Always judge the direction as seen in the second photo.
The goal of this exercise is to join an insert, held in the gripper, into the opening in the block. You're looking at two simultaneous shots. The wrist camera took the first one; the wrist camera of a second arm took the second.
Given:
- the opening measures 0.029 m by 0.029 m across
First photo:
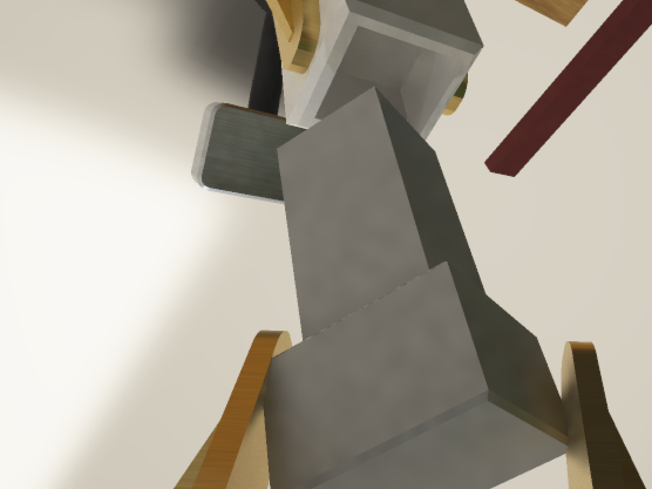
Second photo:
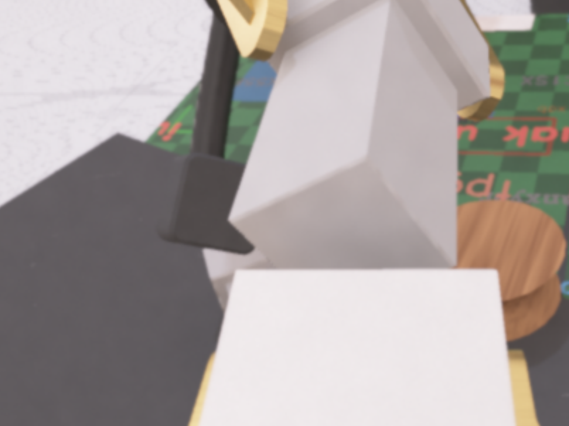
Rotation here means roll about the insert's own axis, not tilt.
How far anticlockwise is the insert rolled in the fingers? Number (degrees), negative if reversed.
-30
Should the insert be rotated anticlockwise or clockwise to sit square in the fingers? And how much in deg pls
anticlockwise, 30°
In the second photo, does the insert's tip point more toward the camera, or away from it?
toward
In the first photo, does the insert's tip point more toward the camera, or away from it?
away
